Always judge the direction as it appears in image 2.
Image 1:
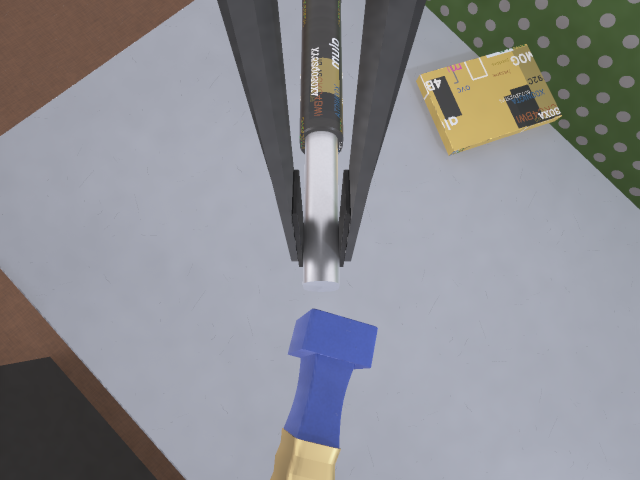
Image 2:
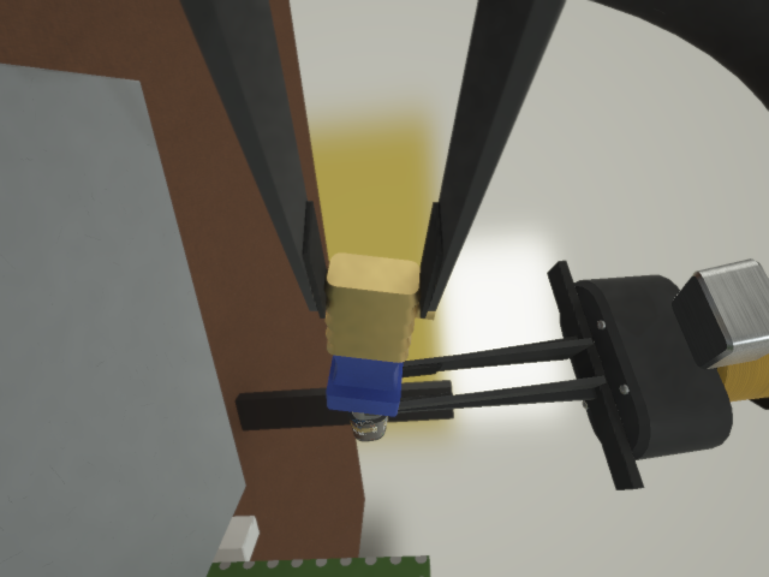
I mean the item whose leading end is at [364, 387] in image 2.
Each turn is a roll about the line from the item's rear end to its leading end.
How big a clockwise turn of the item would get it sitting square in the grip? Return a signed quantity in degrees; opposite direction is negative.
-6.1

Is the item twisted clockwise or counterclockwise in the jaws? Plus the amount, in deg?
Clockwise, 6.1°

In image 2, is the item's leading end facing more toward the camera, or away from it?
Away
